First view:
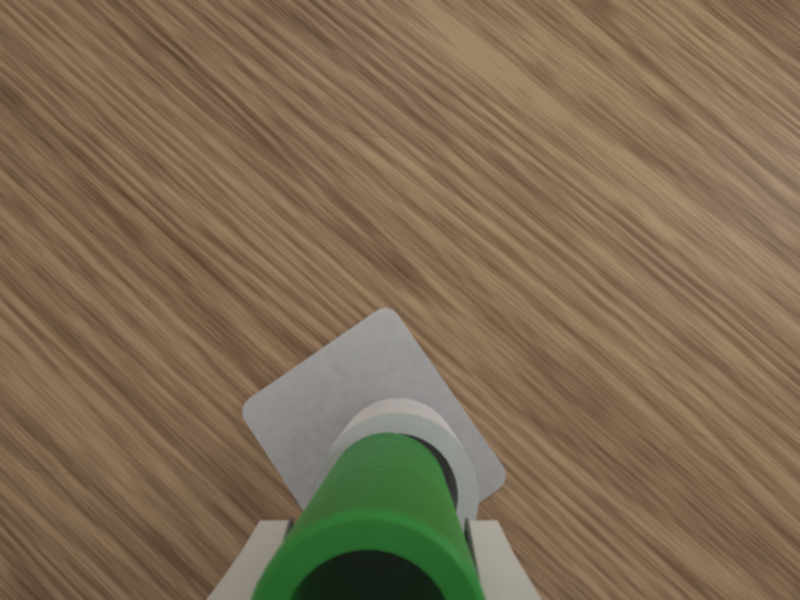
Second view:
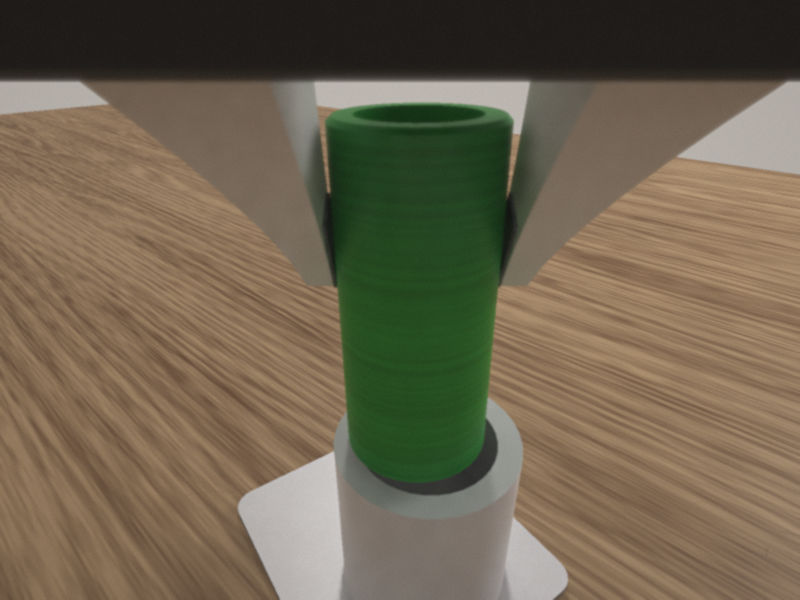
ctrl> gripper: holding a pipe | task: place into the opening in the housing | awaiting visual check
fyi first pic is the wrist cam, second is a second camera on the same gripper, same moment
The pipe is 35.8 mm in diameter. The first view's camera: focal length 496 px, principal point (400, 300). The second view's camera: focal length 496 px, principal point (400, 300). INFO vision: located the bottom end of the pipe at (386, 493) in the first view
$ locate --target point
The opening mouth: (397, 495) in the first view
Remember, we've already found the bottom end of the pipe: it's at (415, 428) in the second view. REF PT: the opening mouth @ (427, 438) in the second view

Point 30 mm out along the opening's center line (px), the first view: (396, 530)
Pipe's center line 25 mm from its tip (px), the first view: (383, 520)
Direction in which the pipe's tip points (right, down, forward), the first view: [0.01, 0.12, 0.99]
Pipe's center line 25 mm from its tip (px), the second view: (416, 350)
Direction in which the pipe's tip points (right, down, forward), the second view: [0.01, 0.88, 0.47]
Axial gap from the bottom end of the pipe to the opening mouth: 2 mm
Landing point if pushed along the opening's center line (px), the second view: (415, 434)
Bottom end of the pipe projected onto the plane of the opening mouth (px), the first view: (387, 491)
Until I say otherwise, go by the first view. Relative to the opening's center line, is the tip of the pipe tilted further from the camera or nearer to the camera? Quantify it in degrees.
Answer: 1 deg further
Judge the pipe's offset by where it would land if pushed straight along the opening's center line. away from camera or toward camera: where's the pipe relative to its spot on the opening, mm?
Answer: toward camera, 1 mm
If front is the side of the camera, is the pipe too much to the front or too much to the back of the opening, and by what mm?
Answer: Too much to the front, 1 mm.
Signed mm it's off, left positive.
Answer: 3 mm
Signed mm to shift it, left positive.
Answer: -3 mm
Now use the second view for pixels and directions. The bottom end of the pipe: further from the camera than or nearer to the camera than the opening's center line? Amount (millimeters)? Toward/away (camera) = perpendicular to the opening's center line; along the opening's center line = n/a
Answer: 1 mm further
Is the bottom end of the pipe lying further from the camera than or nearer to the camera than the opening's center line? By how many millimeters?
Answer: 1 mm further
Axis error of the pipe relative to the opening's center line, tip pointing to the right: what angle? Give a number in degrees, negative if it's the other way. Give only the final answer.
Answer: 1
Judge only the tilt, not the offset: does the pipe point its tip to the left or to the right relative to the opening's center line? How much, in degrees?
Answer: 1 deg right
